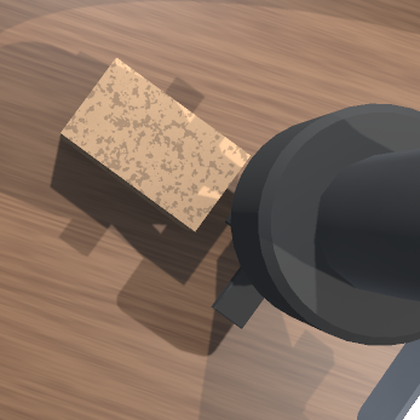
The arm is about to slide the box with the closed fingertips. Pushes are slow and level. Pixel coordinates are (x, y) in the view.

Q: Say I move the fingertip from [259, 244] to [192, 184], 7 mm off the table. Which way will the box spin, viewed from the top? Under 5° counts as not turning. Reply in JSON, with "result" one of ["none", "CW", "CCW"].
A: {"result": "none"}
